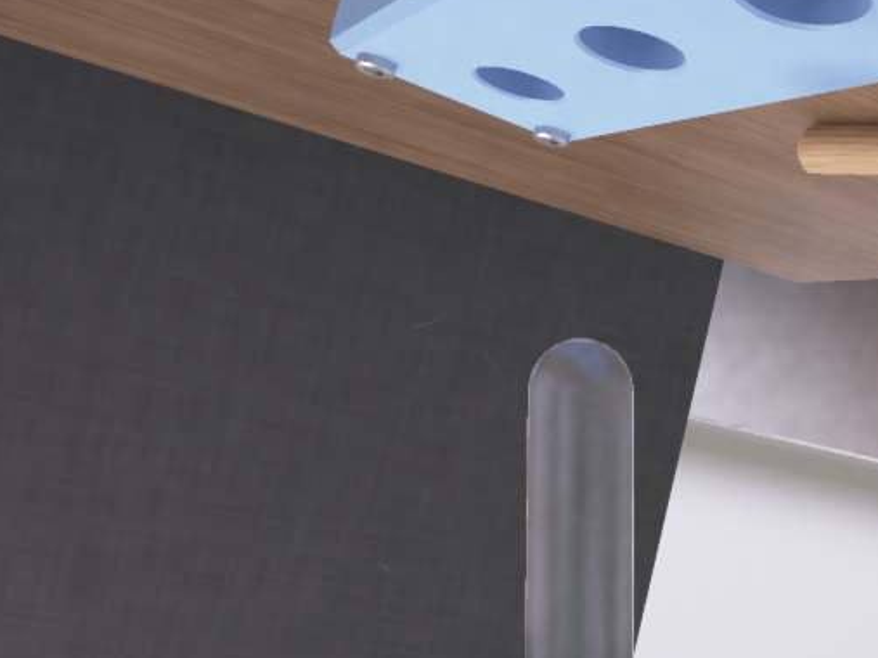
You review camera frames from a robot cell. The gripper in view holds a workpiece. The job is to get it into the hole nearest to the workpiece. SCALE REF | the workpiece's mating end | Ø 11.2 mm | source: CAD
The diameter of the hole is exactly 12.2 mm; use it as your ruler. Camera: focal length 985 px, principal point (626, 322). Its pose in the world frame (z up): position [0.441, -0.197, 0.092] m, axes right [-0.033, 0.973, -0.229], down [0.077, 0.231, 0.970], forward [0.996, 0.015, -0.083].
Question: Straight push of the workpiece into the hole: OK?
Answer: No. Tilt the workpiece's rear end 13° left and 2° to the far side, pivoting on its leading end. Move the workpiece 2.0 mm left. Then push it straight in.
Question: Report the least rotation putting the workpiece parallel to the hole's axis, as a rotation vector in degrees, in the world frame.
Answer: [13, 2, 0]
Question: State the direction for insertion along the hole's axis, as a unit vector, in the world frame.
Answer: [0.00, 0.00, -1.00]
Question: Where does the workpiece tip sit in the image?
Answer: (581, 339)
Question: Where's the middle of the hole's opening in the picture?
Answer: (631, 51)
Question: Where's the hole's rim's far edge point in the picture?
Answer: (627, 69)
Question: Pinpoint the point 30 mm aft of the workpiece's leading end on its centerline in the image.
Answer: (579, 626)
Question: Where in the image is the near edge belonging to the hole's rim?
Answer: (635, 31)
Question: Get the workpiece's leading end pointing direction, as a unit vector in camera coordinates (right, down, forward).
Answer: [0.00, -0.99, 0.11]
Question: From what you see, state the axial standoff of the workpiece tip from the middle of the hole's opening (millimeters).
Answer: 32.3 mm
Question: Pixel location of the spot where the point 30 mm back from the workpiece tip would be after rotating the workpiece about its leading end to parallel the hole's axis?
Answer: (514, 617)
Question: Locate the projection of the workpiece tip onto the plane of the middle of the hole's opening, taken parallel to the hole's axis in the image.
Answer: (649, 54)
